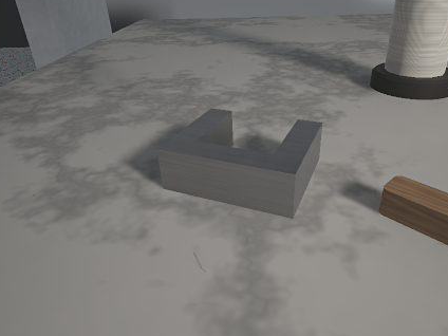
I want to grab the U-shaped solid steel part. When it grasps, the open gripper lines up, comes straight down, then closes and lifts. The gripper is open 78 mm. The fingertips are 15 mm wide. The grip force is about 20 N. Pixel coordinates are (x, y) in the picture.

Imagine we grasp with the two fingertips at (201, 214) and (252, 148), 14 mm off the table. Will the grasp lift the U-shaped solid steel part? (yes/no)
yes
